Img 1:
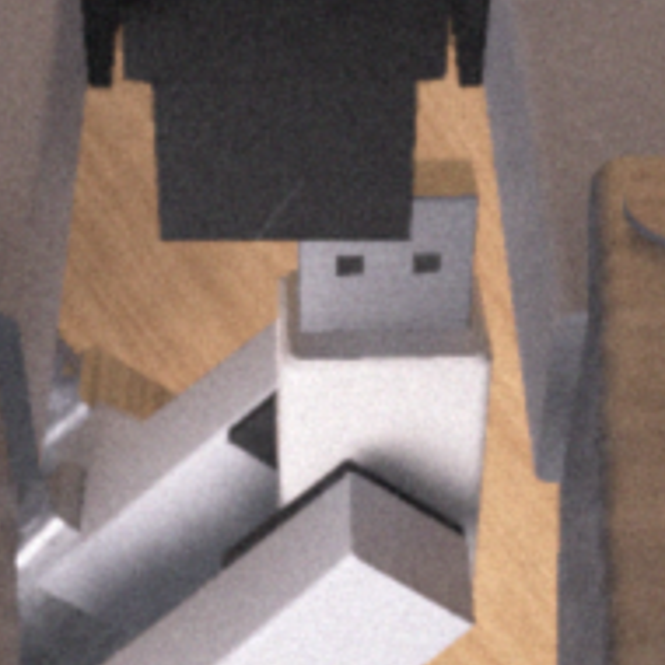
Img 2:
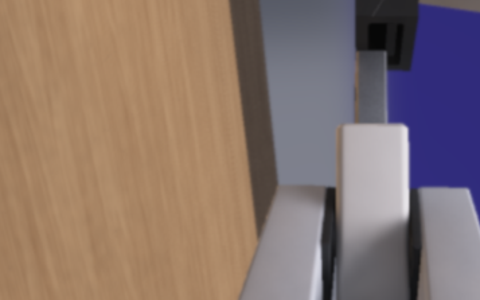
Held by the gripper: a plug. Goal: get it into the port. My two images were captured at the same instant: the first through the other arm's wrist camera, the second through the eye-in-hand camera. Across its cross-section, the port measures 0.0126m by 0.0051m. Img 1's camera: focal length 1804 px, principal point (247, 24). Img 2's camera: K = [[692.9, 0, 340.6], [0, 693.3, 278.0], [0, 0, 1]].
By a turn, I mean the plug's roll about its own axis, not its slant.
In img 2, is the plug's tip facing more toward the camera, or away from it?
away
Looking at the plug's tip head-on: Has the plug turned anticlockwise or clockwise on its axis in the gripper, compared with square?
anticlockwise
